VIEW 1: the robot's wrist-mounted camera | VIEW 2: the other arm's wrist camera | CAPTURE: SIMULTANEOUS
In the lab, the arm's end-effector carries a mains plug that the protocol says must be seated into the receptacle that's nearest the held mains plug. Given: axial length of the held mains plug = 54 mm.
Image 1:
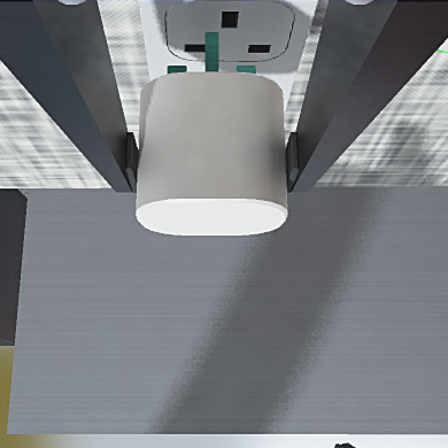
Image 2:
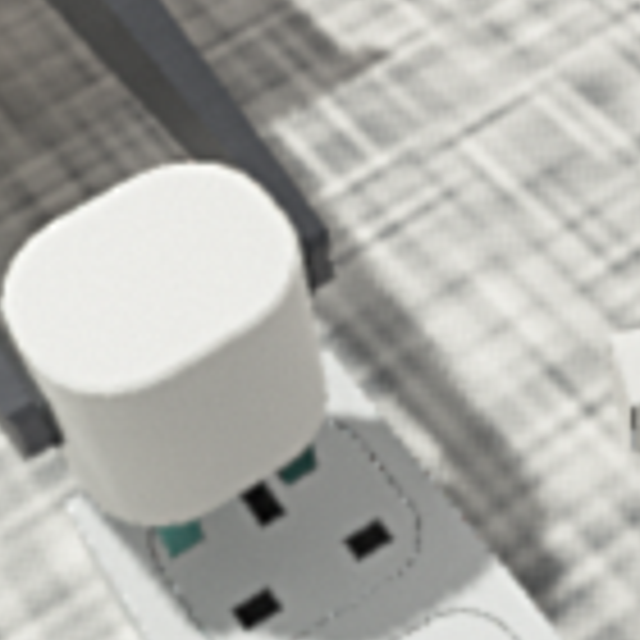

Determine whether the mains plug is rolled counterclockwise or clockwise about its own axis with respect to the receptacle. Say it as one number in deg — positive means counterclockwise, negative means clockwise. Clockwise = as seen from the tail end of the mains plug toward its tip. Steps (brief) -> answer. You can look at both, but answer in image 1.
Across its tip, its midline runs from (165, 52) to (257, 52)
Matched to the receptacle, that would run from (165, 51) to (257, 52)
So it's rolled about 1° counterclockwise
Answer: 1
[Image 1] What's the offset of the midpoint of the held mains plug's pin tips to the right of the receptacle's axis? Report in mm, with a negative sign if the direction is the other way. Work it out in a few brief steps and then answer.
Tip at (211, 52), receptacle at (228, 33)
Gap along the axis ≈ 13.4 mm
Pushed straight in, it lands at (211, 14)
Its miss has a component of 17.0 px left
Scale that way ≈ 3.1 px/mm
Offset = 17.0 / 3.1 = 5.5 mm
Answer: -5.5
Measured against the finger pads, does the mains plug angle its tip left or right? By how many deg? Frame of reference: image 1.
0°
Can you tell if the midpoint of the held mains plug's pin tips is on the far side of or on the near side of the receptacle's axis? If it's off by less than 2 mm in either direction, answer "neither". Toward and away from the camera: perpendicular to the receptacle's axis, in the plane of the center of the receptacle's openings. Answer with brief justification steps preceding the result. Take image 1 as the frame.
Image 1: tip at (211, 52), receptacle at (228, 33)
Image 2: tip at (211, 466), receptacle at (283, 533)
Let g be the gap along the axis, d the offset away from image 1's camera, and s the offset to the right in image 1
s ≈ -5.5 mm
In image 1 it looks 5.6 mm out along the axis: 0.84 g + 0.54 d + 0.01 s = 5.6
In image 2 it looks 13.8 mm out along the axis: 0.51 g - 0.81 d + 0.3 s = 13.8
Solving: g = 13.5 mm, d = -10.6 mm
Answer: near side
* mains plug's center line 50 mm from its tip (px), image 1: (211, 207)
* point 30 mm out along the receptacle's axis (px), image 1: (229, 116)
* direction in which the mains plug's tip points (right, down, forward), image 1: [0.00, -0.96, 0.29]
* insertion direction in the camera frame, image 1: [0.00, -0.96, 0.29]
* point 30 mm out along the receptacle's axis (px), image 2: (257, 437)
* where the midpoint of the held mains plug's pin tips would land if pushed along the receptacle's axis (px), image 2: (223, 507)
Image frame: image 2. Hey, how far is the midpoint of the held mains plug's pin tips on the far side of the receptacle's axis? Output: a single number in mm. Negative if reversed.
8.3
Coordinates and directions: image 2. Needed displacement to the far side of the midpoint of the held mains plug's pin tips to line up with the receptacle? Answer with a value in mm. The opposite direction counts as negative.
-8.3
